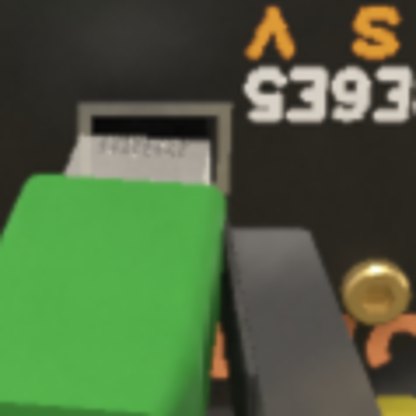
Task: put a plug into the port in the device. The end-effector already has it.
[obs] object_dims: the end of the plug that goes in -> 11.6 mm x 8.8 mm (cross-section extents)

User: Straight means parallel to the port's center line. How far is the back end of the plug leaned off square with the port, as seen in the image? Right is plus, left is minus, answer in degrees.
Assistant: -8°

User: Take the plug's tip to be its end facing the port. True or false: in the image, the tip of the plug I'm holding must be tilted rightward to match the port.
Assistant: False

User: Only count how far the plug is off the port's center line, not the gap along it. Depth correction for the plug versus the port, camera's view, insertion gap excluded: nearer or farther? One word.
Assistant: farther

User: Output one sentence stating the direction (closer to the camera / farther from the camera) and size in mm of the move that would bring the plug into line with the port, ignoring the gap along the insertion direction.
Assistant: Move it 2 mm farther from the camera.

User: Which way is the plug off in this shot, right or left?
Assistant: It's off to the left.

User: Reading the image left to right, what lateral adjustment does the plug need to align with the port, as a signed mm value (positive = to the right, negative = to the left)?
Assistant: +1 mm
